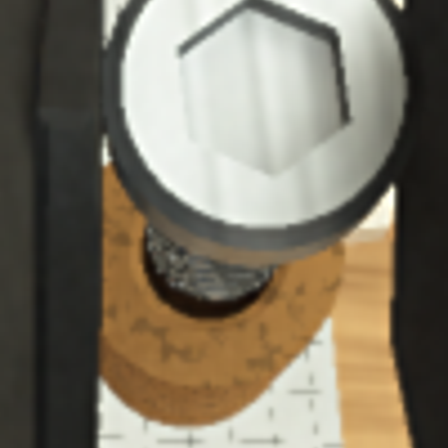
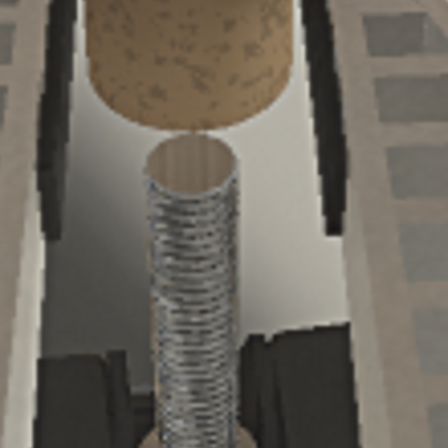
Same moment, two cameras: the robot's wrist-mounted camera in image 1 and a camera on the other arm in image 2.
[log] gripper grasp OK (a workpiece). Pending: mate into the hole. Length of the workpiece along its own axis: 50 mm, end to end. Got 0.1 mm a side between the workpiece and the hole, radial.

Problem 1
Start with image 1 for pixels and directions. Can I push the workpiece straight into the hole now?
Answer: Yes. It's lined up and straight, so guide it straight in.
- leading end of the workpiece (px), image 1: (215, 229)
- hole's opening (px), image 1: (209, 249)
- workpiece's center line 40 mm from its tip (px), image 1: (251, 122)
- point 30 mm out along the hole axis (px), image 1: (228, 186)
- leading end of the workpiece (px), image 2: (191, 162)
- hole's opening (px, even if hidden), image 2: (189, 62)
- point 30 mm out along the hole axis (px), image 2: (194, 309)
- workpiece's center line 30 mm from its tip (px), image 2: (196, 384)
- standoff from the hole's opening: 1.12 cm
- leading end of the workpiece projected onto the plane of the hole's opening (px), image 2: (189, 61)
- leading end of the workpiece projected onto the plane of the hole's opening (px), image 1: (209, 250)
